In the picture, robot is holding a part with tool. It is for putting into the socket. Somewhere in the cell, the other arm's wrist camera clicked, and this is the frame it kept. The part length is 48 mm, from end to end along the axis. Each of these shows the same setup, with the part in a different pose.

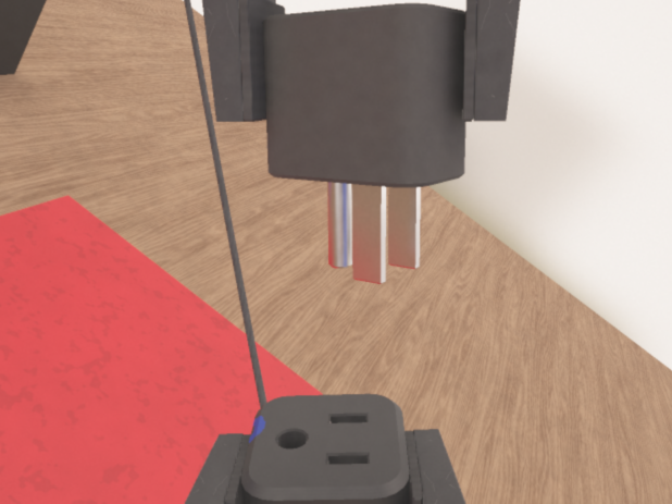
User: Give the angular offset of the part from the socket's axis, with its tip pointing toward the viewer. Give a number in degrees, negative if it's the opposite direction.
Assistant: +8
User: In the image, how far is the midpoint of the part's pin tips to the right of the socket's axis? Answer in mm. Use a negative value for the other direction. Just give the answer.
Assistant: +10
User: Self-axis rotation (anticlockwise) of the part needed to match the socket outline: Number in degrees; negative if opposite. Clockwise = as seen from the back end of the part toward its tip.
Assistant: +34
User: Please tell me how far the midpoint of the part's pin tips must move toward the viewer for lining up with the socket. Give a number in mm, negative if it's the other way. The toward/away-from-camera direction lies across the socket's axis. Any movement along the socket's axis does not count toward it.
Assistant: +12
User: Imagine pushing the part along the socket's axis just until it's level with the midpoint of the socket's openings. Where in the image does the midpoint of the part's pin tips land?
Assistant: [368, 401]
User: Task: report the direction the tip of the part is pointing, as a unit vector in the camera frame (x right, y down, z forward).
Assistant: [0.01, 0.98, 0.22]

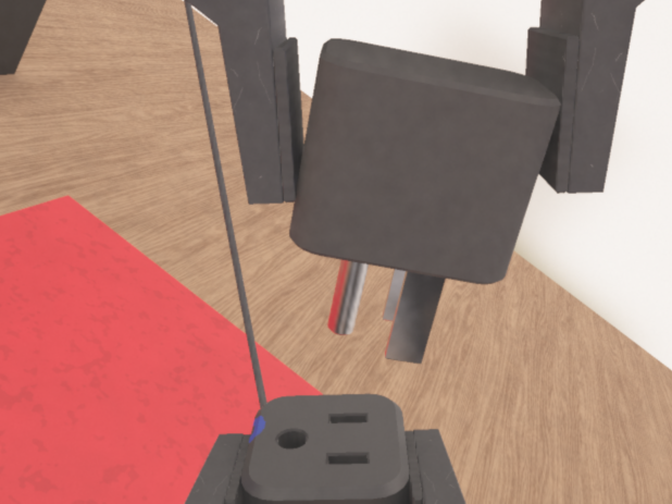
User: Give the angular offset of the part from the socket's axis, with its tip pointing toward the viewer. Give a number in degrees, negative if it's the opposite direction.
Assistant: -4
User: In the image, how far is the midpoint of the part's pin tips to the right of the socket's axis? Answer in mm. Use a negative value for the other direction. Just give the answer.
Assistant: +10
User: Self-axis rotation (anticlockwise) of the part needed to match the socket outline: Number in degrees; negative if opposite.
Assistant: 0
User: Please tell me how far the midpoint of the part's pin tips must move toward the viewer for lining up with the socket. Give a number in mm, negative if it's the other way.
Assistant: -4
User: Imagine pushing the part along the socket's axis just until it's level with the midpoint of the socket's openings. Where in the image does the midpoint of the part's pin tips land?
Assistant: [375, 447]
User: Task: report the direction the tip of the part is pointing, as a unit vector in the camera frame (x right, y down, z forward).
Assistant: [-0.18, 0.89, 0.41]

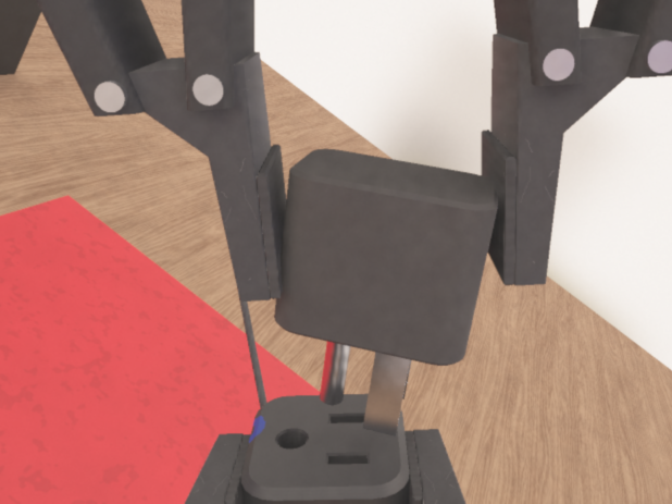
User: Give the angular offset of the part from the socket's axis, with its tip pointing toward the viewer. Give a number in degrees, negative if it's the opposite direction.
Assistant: -1
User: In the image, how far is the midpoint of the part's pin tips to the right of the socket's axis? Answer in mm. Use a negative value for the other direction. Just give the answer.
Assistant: +8
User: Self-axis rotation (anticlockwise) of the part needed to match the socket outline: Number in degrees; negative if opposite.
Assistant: +11
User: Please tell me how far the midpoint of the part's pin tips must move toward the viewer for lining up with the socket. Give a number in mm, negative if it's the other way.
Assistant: +3
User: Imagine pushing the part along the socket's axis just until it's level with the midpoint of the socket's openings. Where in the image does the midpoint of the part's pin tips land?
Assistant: [360, 425]
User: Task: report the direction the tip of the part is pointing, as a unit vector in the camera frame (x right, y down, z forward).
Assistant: [-0.12, 0.93, 0.35]

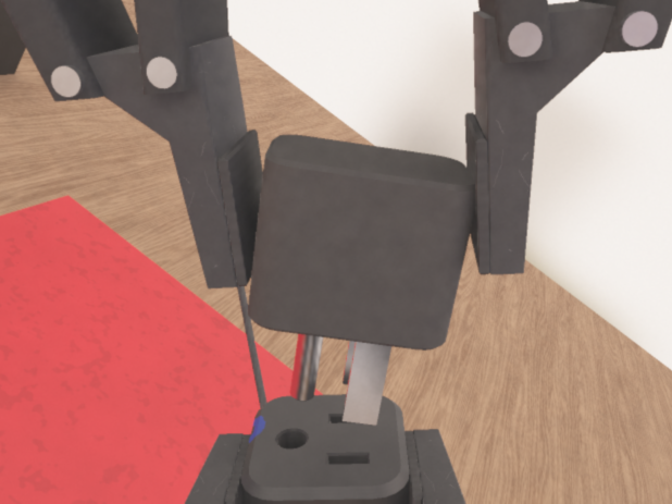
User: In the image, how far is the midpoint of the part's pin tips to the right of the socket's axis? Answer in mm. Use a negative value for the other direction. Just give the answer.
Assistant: +2
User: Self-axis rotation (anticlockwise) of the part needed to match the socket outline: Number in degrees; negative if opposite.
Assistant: -1
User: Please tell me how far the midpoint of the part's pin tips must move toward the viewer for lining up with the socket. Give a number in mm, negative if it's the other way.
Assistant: +1
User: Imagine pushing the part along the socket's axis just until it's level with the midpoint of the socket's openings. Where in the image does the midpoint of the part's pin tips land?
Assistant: [333, 434]
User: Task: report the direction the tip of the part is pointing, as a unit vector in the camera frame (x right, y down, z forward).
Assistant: [-0.15, 0.93, 0.34]

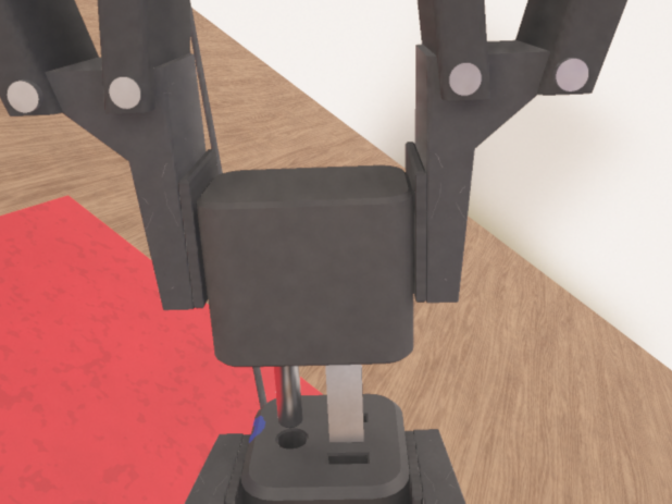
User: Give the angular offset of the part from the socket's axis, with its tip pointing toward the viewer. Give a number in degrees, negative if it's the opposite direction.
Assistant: 0
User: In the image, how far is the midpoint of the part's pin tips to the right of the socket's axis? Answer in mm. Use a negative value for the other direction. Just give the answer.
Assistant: 0
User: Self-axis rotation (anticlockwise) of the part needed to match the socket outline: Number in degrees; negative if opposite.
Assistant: 0
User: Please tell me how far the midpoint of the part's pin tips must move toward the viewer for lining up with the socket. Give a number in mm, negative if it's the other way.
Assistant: 0
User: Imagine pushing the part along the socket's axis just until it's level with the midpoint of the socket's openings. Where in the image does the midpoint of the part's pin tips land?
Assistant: [321, 437]
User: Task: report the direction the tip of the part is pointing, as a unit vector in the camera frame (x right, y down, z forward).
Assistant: [0.04, 0.94, 0.35]

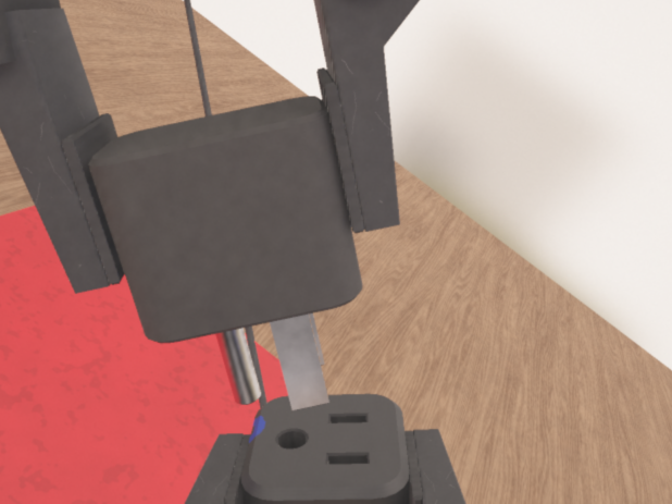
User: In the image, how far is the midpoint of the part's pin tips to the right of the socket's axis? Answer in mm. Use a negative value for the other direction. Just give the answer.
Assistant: -7
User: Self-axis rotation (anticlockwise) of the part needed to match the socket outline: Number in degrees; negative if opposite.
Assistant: -6
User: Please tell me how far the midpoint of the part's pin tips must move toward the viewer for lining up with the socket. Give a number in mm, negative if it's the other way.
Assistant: -8
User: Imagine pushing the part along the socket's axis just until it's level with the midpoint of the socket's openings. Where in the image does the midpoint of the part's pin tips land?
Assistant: [287, 467]
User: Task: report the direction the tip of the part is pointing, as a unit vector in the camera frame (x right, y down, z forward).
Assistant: [0.19, 0.92, 0.35]

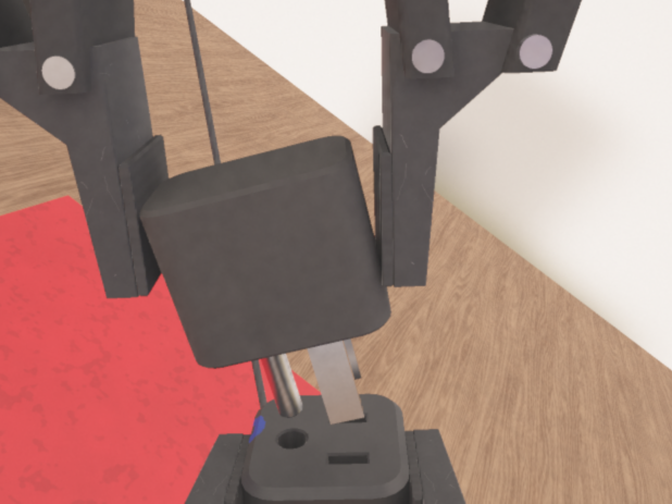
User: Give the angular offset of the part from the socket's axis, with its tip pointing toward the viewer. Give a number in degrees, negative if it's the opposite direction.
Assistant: -1
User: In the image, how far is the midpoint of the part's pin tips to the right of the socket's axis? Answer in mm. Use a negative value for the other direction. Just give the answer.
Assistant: 0
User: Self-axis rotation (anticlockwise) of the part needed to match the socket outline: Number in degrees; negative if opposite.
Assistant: -2
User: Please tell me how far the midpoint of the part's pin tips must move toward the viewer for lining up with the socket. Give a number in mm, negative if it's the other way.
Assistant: 0
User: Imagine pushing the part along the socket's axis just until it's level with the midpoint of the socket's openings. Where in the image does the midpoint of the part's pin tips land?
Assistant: [323, 438]
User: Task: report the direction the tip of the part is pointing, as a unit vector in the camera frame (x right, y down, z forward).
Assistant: [0.25, 0.90, 0.37]
